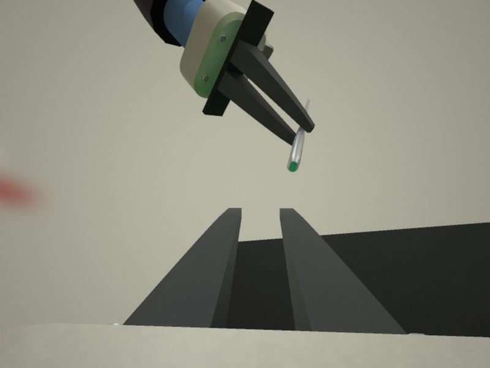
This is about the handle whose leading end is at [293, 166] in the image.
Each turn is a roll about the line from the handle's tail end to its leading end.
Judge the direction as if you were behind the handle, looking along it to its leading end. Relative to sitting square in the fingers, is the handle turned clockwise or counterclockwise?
Clockwise
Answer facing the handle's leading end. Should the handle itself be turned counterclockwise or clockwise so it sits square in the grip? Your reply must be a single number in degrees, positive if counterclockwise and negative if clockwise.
-18
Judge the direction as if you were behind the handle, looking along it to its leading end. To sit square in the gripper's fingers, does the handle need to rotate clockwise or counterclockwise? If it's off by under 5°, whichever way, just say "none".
Counterclockwise
